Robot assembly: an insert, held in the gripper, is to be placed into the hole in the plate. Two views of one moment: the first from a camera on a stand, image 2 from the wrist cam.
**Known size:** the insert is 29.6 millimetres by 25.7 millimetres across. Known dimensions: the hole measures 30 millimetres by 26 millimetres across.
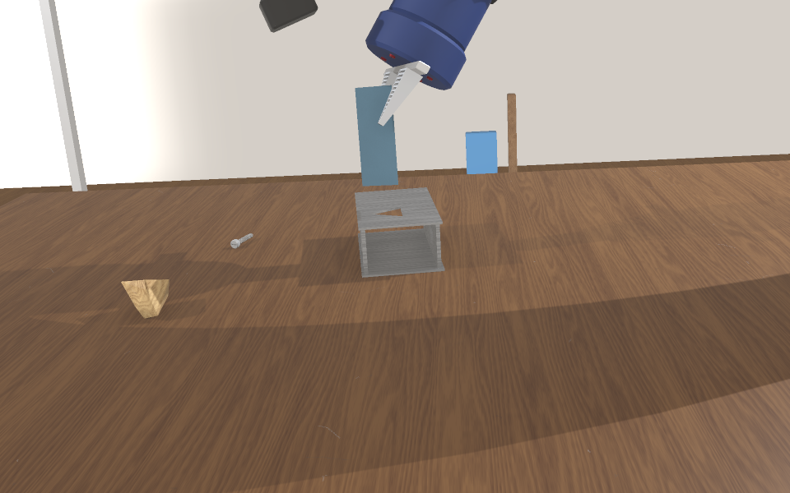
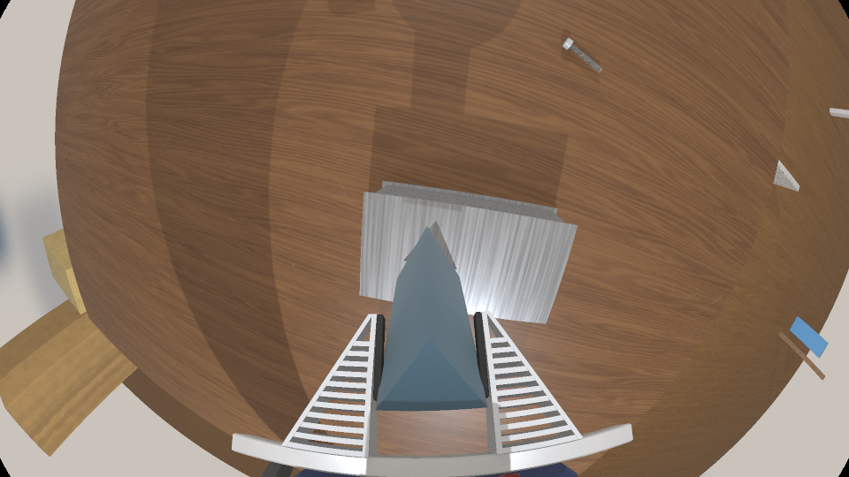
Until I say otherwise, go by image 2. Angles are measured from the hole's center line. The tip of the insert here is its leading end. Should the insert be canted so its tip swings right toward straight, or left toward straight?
Right

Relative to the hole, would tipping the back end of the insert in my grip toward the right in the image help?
No

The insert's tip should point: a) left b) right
b

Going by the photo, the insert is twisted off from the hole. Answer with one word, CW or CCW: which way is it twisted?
CCW

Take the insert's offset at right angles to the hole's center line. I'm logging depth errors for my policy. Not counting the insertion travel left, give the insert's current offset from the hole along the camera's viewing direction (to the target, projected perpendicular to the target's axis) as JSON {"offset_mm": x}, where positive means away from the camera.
{"offset_mm": -4.1}

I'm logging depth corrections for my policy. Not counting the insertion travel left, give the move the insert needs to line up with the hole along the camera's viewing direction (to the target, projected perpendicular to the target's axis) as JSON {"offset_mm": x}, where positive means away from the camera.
{"offset_mm": 4.1}
